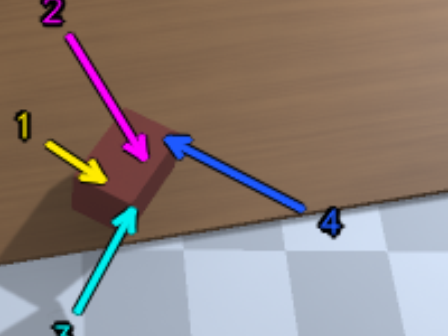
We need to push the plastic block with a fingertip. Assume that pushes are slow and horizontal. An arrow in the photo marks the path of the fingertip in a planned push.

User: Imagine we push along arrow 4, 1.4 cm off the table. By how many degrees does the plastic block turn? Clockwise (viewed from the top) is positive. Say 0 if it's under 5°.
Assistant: -26
